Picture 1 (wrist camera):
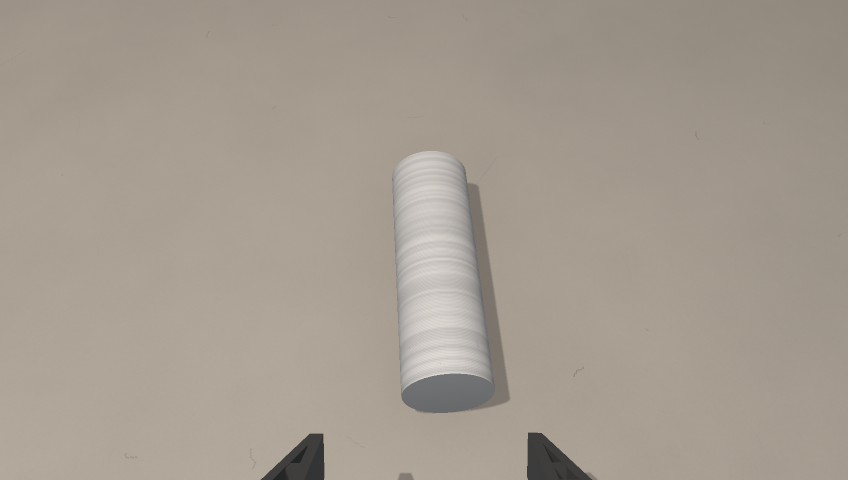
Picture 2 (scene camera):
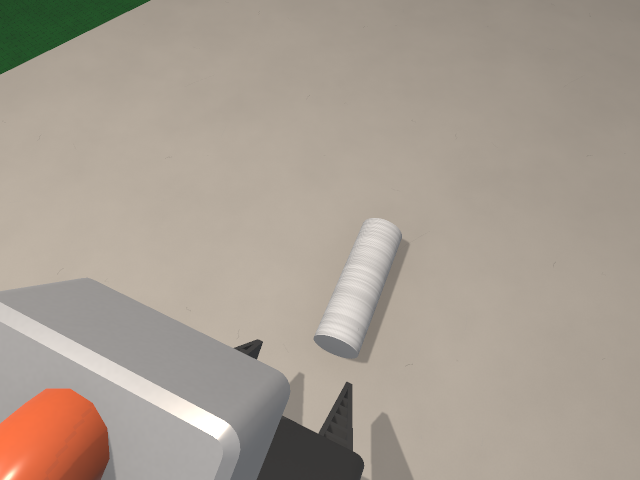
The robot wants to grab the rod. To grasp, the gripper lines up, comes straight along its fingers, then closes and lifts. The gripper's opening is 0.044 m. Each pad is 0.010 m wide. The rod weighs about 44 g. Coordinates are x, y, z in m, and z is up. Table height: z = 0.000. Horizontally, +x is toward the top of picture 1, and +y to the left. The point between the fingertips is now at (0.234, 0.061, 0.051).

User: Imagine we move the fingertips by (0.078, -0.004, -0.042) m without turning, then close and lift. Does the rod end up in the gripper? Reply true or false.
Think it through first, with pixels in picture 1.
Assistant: Open fingertips: (371, 267) and (500, 267)
Their height above the table: 0.009 m
Way in: clear.
The fingers overlap it by 0.030 m from their tips.
Width at the pads: 0.027 m
Once gripped, the pads press on it head-on.
Weight: about 44 g
Center of mass: (437, 272)
The pads can hold that.
Answer: true

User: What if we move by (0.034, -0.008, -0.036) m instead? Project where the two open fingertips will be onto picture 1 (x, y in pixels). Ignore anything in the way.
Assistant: (378, 381) and (529, 380)

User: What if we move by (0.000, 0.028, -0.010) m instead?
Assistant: (207, 470) and (399, 469)

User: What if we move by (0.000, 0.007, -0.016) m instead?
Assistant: (302, 478) and (489, 477)
